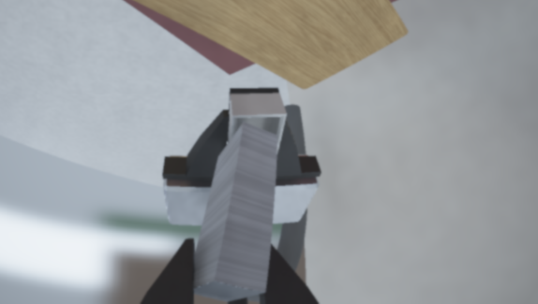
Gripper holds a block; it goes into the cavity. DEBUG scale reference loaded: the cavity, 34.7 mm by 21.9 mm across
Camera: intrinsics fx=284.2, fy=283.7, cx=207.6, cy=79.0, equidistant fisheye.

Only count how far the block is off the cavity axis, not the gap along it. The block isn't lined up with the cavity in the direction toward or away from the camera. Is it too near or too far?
Too near
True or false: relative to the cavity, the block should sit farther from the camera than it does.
True
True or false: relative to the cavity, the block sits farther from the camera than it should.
False
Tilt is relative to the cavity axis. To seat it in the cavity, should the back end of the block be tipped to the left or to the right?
right
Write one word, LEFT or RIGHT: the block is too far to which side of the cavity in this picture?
LEFT
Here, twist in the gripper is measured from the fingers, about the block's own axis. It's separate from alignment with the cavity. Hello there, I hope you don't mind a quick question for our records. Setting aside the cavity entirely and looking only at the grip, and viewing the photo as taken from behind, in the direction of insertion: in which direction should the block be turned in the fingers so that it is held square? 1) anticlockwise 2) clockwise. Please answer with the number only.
1
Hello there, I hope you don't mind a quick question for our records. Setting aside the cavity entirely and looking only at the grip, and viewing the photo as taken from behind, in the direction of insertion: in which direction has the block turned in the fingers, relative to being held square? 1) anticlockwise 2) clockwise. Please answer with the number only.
2
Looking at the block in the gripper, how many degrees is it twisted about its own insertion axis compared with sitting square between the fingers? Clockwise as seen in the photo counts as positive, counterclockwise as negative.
22°
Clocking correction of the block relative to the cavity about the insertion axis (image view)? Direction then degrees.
CCW 22 deg
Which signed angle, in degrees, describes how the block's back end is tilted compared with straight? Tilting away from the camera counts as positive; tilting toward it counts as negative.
-2°
